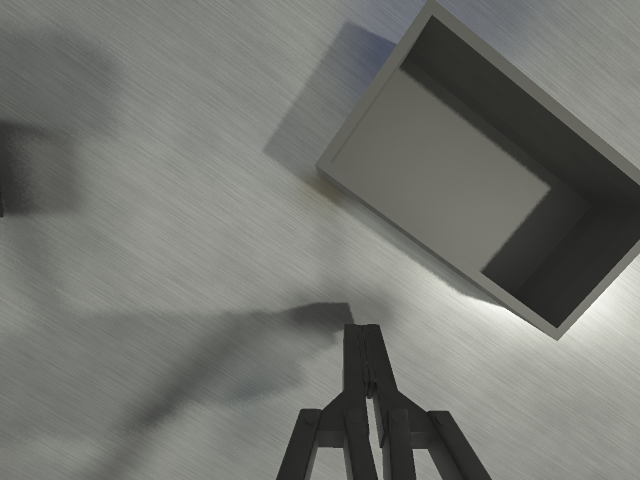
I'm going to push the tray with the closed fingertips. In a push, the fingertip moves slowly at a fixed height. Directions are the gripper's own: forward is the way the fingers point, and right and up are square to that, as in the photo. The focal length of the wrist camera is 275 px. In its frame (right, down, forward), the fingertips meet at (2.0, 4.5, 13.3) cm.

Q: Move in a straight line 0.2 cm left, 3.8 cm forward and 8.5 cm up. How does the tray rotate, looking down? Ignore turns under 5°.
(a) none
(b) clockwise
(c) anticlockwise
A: b

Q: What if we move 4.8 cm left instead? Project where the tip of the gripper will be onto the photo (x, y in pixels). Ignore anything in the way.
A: (261, 332)
